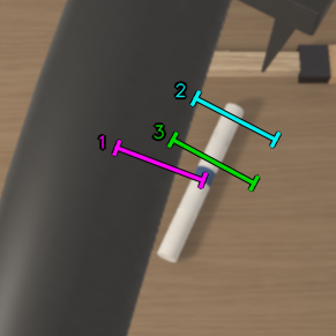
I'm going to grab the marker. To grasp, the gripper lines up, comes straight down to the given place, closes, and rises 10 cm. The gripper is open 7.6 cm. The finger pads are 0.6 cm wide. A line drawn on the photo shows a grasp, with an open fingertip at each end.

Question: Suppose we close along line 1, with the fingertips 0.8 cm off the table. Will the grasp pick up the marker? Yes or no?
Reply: No
